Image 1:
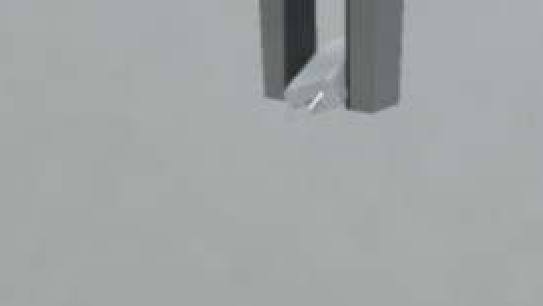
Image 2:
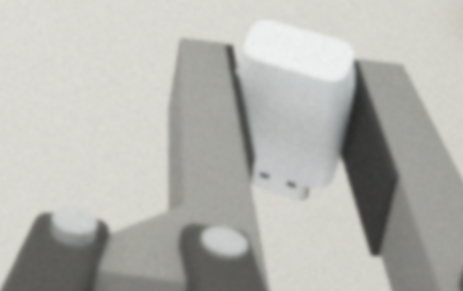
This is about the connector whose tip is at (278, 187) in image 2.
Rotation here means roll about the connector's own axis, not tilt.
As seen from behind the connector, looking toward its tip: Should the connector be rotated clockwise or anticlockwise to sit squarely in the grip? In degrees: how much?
19° anticlockwise

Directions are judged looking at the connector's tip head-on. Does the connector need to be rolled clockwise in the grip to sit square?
Yes

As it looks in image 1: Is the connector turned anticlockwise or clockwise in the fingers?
Anticlockwise
